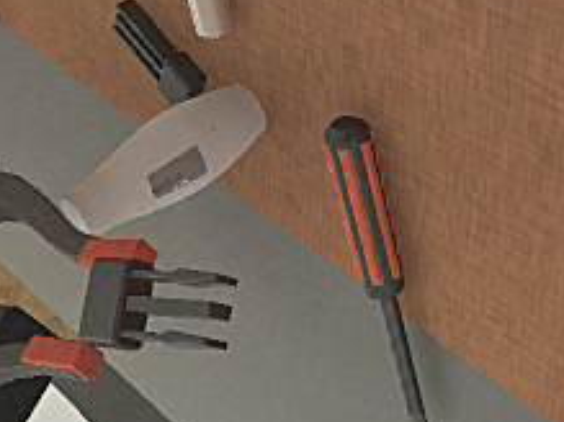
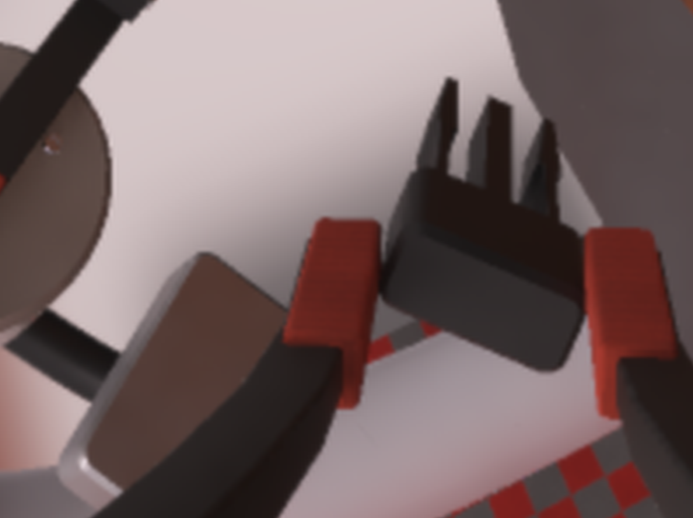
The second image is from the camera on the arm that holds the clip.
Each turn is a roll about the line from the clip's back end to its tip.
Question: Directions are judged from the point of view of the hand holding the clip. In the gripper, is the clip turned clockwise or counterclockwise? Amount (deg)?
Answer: 22° clockwise
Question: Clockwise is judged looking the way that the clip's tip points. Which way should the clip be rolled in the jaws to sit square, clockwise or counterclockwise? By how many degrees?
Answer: 22° counterclockwise
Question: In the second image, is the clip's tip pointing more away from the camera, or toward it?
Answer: Away
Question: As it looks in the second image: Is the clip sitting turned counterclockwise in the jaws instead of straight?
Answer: No
